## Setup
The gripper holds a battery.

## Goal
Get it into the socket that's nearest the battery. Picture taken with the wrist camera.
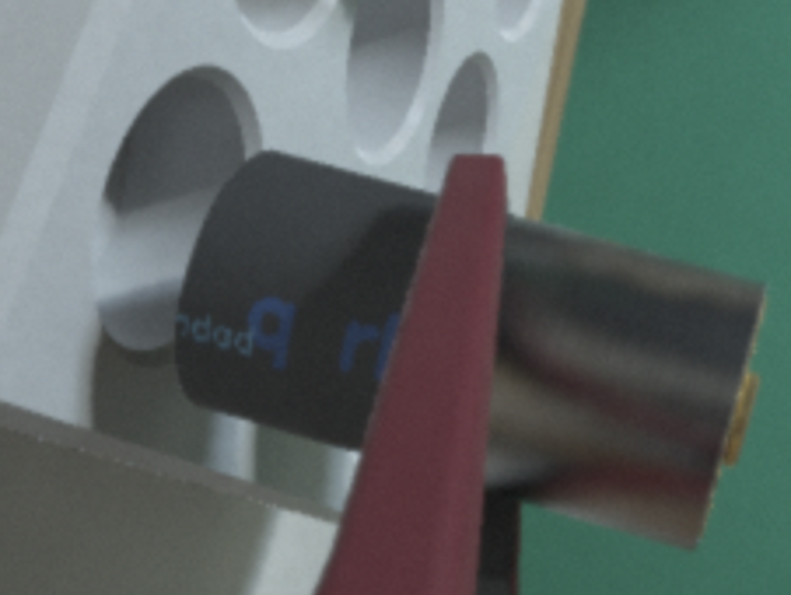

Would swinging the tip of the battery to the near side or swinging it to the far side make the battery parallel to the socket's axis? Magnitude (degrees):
5° to the far side

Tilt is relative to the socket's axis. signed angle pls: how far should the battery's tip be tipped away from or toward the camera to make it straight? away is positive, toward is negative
+5°

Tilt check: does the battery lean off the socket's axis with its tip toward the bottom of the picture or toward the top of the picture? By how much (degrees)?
2° up

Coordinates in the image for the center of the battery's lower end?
(238, 277)

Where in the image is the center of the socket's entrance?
(186, 217)

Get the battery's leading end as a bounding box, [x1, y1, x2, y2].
[171, 148, 296, 406]

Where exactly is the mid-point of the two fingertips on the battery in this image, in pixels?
(490, 328)

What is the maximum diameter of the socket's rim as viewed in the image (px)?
280

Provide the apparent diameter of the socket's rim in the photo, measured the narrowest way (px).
143

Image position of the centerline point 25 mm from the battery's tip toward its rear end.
(481, 346)

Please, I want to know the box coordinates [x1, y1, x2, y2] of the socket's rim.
[101, 79, 257, 353]

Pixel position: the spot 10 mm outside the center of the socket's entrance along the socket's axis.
(277, 240)

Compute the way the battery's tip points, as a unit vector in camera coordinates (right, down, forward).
[-0.96, -0.26, 0.12]

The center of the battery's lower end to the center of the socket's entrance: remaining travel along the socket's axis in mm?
7 mm

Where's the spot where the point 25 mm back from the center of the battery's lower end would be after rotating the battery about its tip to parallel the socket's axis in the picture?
(478, 338)

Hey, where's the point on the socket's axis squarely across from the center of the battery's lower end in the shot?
(253, 234)

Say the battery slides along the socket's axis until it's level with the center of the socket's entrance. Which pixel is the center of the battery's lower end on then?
(171, 260)
